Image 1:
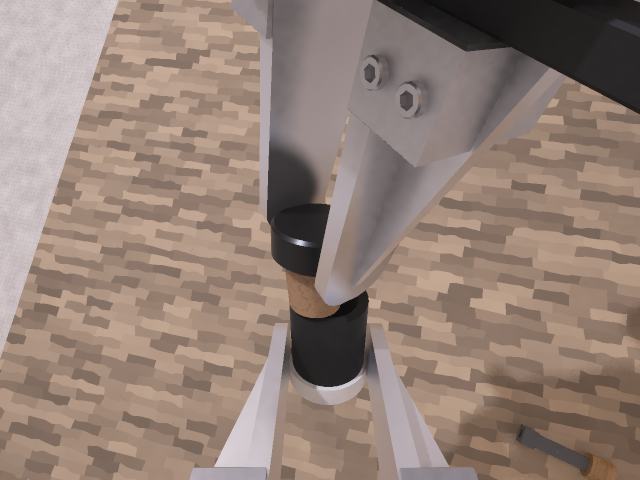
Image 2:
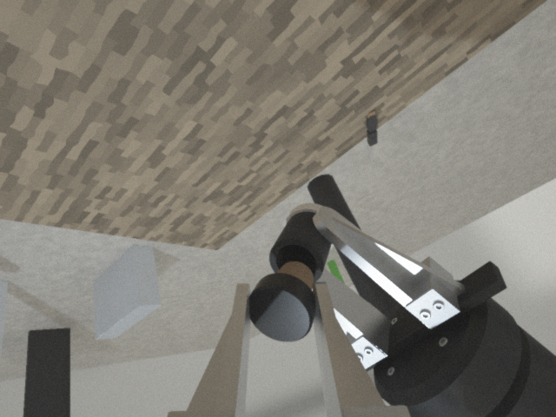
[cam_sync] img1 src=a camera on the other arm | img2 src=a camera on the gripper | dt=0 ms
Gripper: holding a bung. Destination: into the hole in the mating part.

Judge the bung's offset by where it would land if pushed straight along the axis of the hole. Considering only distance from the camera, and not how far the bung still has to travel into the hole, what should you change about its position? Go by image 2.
Move it closer to the camera
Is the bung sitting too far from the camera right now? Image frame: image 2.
Yes
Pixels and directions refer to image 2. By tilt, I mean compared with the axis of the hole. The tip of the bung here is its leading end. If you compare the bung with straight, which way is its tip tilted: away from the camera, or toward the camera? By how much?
Away from the camera, 3 degrees
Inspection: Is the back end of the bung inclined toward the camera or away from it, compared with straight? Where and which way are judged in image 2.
The back end is inclined 3° toward the camera.
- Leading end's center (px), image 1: [314, 301]
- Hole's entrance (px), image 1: [328, 297]
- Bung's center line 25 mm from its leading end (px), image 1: [318, 235]
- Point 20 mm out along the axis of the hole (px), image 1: [329, 248]
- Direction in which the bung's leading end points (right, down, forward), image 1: [-0.05, 0.88, 0.48]
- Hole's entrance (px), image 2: [295, 262]
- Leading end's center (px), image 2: [296, 276]
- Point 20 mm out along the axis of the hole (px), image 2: [284, 288]
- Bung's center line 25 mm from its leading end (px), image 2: [281, 308]
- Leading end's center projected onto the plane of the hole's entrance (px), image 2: [297, 274]
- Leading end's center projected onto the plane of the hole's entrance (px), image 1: [314, 305]
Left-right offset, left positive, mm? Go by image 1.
4.8 mm
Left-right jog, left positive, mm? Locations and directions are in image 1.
-4.8 mm
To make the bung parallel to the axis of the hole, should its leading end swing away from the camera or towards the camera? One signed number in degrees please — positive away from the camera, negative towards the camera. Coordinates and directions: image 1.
2
